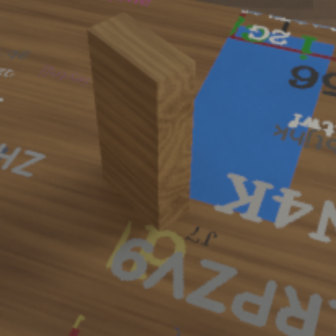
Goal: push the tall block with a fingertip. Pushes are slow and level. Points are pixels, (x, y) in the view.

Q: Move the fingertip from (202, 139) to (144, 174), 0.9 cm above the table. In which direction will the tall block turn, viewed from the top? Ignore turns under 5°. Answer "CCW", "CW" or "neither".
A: CCW
